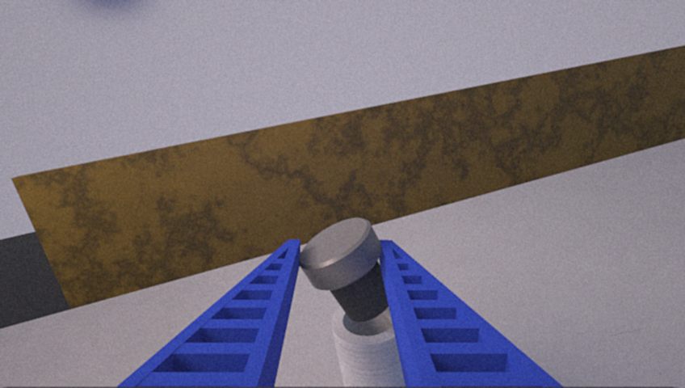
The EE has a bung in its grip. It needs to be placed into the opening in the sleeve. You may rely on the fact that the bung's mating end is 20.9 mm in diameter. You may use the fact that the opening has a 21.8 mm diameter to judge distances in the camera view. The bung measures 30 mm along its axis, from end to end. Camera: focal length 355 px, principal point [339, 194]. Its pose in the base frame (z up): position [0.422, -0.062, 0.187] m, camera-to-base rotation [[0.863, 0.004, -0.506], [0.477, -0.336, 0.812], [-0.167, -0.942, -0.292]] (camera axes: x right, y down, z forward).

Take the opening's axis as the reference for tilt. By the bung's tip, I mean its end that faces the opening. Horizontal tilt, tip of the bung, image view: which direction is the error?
Right
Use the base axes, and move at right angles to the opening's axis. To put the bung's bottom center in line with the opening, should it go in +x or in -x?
-x
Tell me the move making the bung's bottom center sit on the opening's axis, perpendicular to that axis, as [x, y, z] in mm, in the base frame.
[-2.7, 2.6, 0.0]
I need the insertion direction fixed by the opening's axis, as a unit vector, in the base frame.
[0.00, 0.00, -1.00]
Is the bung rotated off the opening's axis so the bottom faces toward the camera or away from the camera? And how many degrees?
1° away
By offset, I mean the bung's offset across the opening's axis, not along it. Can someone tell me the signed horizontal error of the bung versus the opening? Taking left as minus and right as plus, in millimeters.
+1.0 mm
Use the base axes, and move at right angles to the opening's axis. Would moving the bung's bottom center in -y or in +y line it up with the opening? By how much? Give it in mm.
2.6 mm +y
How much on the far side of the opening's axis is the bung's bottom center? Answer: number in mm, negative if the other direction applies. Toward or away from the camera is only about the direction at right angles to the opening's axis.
-3.6
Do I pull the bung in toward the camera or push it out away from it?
Push it out away from the camera, 3.6 mm.
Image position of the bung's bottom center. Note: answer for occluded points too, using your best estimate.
[369, 302]
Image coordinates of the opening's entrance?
[369, 317]
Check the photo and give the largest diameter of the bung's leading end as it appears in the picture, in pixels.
52
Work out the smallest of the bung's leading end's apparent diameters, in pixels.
30
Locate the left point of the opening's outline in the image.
[342, 321]
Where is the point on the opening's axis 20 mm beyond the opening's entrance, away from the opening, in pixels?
[362, 272]
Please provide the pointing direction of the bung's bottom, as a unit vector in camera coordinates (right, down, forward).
[0.47, 0.84, 0.28]
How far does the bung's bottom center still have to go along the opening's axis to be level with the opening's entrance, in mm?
9.2 mm
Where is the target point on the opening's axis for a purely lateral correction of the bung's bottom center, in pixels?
[366, 297]
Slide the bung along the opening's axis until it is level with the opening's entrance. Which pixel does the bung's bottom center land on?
[373, 322]
